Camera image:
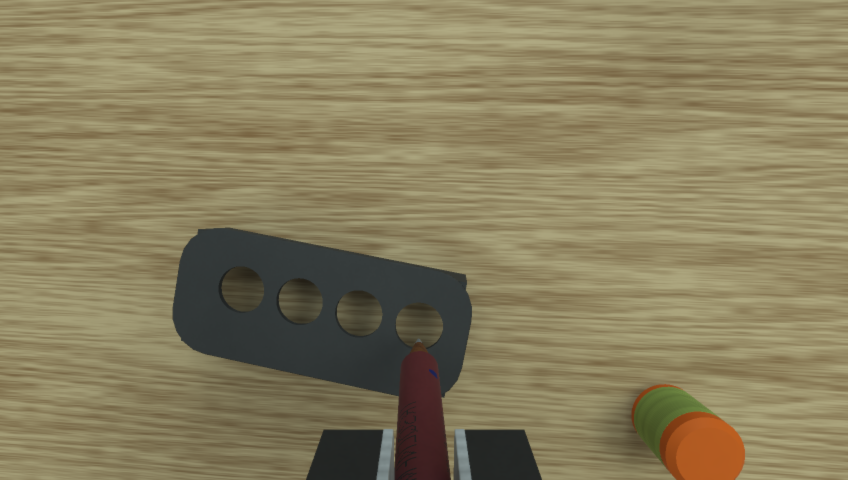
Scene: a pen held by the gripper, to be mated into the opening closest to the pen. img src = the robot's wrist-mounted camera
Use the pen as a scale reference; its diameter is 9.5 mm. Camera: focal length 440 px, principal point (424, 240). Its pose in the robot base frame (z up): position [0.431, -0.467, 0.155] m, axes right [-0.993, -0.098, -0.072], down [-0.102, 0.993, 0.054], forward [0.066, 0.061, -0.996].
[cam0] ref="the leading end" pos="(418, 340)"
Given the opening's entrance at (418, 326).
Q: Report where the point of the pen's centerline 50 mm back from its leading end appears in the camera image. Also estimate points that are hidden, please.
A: (421, 454)
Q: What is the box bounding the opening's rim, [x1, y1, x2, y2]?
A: [394, 302, 442, 350]
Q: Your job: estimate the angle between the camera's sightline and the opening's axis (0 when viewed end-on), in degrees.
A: 15°
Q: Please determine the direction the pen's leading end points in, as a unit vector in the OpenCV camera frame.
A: [-0.02, -0.19, 0.98]
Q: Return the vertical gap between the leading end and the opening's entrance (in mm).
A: 8.2 mm
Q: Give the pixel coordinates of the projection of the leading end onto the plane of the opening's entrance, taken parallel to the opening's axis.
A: (420, 332)
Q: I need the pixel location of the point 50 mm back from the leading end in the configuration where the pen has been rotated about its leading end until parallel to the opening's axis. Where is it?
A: (395, 419)
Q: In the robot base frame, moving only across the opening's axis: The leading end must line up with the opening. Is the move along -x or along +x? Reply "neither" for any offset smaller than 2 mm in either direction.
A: neither
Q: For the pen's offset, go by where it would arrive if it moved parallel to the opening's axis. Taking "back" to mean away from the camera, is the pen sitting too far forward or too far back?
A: too far back
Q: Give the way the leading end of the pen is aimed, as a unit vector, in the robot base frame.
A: [0.11, -0.12, -0.99]
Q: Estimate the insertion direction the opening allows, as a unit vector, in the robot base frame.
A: [0.00, 0.00, -1.00]
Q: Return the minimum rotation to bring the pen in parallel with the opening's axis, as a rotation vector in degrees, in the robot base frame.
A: [7, 6, 0]
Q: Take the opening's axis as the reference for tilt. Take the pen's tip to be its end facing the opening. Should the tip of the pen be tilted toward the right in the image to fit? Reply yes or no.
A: yes
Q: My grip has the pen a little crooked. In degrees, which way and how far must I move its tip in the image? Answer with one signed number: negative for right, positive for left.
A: -7°
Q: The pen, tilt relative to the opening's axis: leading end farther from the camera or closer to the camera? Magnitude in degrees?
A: Closer, 6°
